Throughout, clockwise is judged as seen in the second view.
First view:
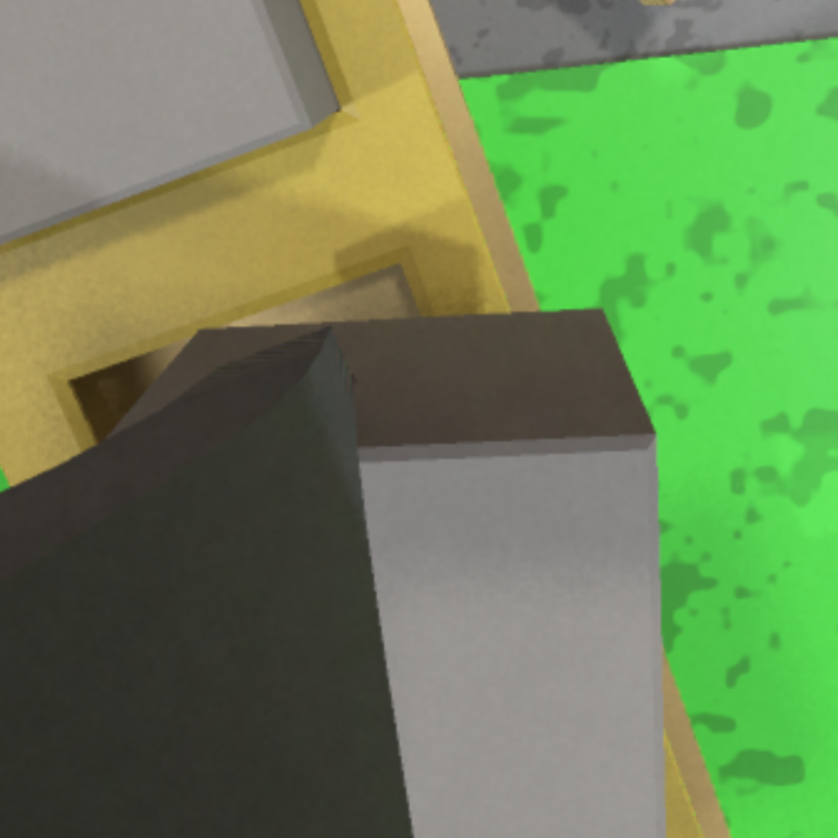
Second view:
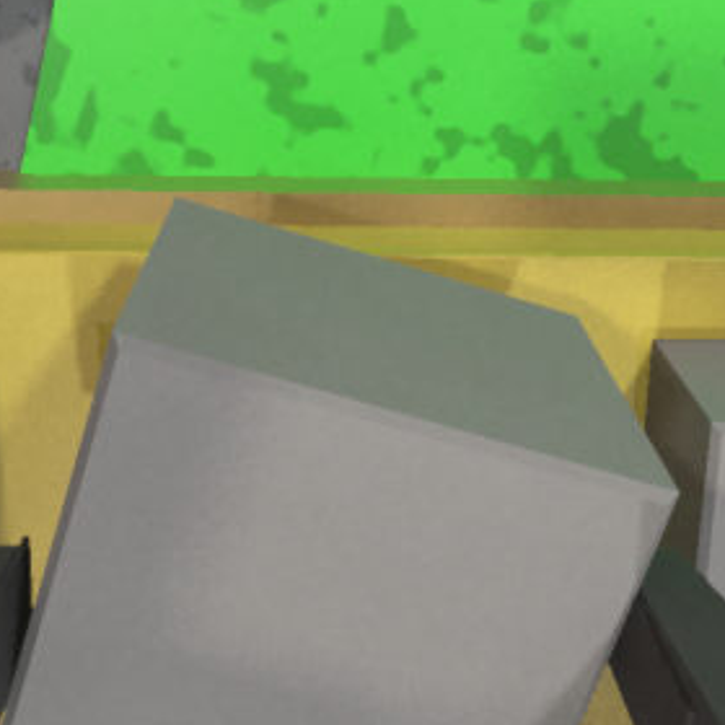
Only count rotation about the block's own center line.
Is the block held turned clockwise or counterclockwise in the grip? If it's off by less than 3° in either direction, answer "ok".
Clockwise
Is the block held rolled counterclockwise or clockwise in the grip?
Clockwise
